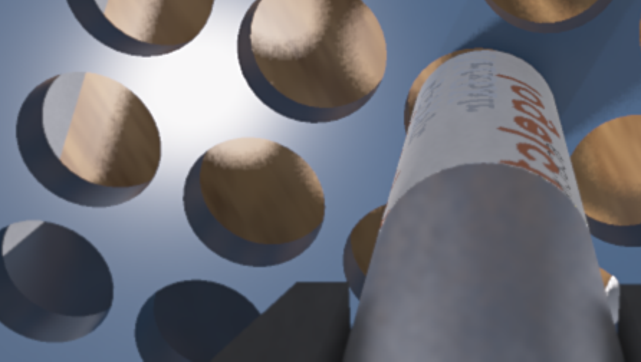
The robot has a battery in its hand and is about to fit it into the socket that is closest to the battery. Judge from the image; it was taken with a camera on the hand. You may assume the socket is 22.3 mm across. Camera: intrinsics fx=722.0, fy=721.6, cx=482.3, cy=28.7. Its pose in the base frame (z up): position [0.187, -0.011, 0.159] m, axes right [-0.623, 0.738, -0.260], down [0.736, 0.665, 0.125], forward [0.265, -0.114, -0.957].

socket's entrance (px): (477, 119)
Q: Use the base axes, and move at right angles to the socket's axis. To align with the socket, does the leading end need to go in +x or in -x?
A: +x
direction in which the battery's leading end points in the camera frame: [0.01, -0.24, 0.97]
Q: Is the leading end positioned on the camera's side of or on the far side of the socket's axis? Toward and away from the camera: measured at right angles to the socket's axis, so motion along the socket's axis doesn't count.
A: camera's side
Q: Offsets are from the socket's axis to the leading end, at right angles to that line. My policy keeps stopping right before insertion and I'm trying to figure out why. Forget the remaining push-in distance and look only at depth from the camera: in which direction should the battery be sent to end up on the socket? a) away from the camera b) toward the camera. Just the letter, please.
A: a
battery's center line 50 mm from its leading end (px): (483, 340)
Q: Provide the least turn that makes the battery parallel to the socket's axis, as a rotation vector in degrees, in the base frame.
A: [0, 0, 0]
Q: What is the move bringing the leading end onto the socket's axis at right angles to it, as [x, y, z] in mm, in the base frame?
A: [1.7, -0.2, 0.2]
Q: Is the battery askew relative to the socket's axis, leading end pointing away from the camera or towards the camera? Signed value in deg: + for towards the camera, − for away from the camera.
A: 0
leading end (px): (485, 118)
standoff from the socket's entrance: 0.27 cm
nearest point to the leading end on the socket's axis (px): (476, 125)
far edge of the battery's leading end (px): (483, 183)
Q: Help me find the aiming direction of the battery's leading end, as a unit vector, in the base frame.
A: [0.08, -0.27, -0.96]
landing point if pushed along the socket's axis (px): (485, 111)
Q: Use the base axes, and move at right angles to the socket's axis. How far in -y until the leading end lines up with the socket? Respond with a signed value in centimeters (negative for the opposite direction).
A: 0.02
